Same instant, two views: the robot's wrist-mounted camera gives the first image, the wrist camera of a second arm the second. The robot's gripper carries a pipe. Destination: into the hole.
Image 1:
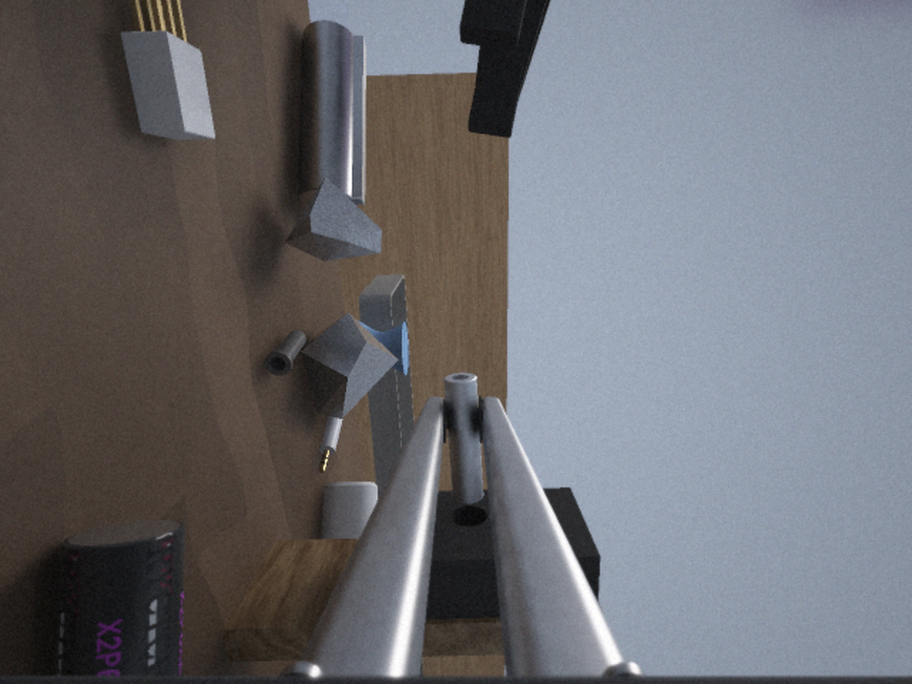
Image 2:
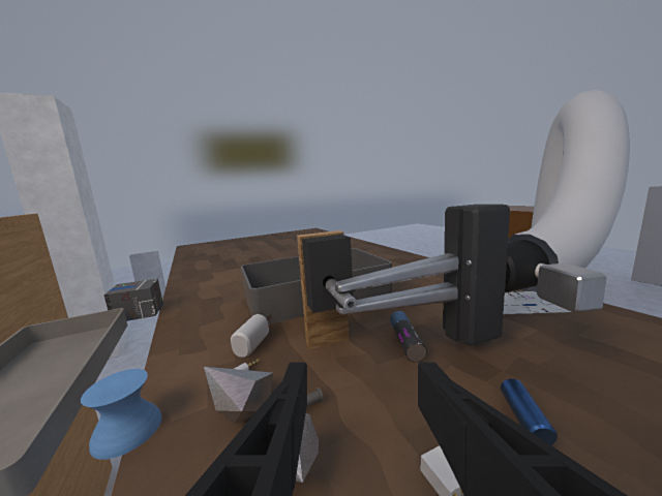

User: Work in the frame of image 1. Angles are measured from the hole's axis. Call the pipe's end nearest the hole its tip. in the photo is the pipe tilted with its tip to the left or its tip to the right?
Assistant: right
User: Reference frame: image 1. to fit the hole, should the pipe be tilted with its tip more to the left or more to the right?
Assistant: left
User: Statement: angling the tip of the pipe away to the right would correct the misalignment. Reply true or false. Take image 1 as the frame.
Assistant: false
